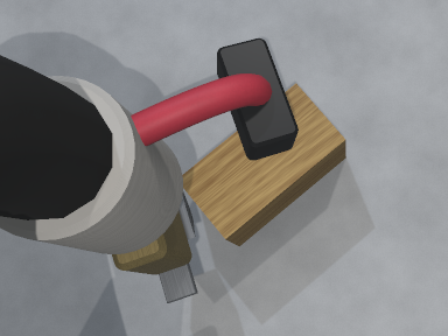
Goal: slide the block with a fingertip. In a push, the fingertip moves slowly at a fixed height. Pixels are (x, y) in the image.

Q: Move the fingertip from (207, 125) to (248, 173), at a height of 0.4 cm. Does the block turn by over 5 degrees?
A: Yes.
